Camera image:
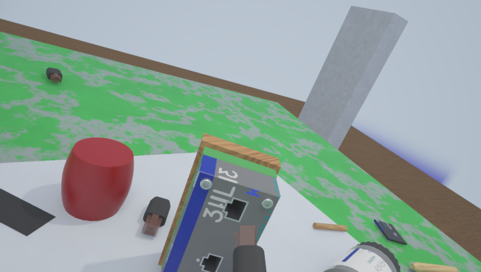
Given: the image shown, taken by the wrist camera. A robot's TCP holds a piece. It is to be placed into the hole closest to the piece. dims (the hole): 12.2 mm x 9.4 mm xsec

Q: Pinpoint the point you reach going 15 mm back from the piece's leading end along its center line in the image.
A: (248, 262)
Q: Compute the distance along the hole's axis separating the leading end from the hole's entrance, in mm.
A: 27.0 mm
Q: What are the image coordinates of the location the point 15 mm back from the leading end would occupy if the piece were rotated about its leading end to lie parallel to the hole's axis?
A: (248, 262)
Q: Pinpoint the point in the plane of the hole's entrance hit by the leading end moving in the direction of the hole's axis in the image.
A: (245, 199)
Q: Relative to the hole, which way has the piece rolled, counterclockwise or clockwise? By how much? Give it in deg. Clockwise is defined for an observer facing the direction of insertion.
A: counterclockwise, 20°
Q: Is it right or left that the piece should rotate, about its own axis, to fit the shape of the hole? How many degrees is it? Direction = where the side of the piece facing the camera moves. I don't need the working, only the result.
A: right, 20°
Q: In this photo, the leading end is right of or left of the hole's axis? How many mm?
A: right, 5.0 mm
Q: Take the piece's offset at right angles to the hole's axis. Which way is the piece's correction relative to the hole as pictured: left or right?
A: Left
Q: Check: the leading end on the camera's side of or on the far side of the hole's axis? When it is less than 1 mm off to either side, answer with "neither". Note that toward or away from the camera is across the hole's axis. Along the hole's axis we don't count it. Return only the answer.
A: camera's side
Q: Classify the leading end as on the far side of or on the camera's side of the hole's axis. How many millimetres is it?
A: camera's side, 6.3 mm
